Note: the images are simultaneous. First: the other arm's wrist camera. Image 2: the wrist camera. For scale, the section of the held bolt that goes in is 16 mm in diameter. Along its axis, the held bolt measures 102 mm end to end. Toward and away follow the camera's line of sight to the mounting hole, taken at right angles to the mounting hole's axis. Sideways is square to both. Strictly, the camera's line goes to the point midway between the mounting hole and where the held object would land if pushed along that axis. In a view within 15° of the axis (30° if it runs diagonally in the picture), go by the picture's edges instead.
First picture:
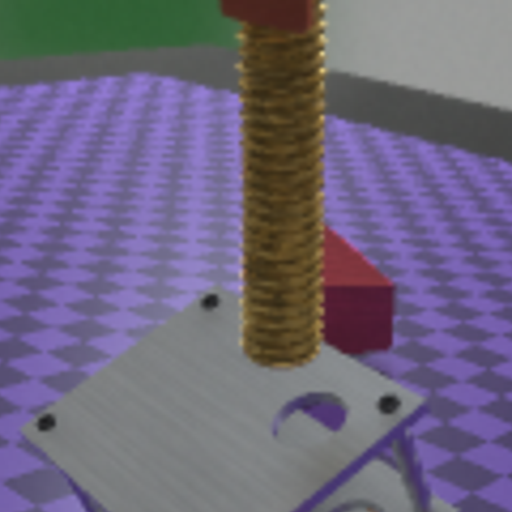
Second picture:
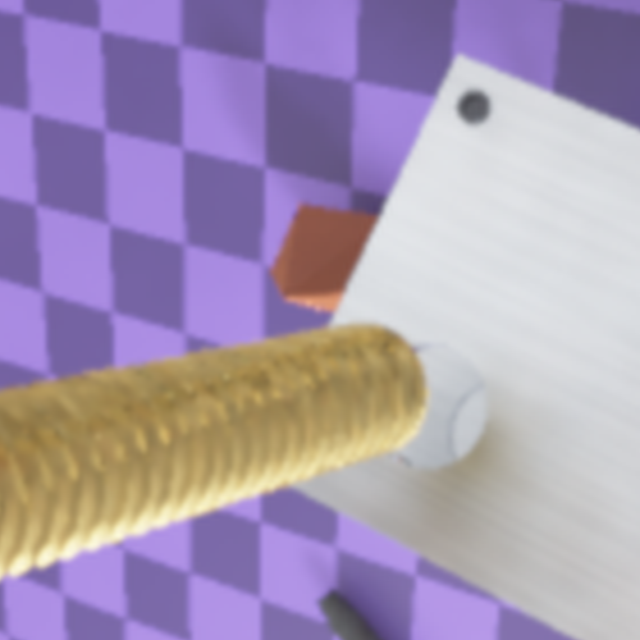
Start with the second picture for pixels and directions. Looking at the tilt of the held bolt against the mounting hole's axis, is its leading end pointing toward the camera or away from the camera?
Toward
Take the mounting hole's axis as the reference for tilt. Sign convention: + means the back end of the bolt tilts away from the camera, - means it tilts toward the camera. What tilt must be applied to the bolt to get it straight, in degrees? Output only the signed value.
-7
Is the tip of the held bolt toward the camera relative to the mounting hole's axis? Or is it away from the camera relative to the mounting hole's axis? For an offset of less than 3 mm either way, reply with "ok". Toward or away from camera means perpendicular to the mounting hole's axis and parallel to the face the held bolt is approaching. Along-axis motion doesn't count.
ok
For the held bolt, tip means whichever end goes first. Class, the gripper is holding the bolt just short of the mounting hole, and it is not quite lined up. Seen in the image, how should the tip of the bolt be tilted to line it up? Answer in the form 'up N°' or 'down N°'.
down 19°
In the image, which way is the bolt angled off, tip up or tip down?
Tip up
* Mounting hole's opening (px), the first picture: (309, 419)
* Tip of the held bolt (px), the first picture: (281, 350)
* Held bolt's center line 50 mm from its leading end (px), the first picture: (282, 111)
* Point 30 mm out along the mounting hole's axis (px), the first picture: (264, 309)
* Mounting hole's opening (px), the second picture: (427, 406)
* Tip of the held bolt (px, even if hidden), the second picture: (375, 386)
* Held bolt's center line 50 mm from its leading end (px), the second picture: (77, 462)
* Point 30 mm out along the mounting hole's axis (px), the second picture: (342, 373)
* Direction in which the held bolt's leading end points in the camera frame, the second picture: [0.49, -0.23, 0.84]
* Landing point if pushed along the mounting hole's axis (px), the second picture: (427, 406)
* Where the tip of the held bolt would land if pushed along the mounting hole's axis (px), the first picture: (309, 419)
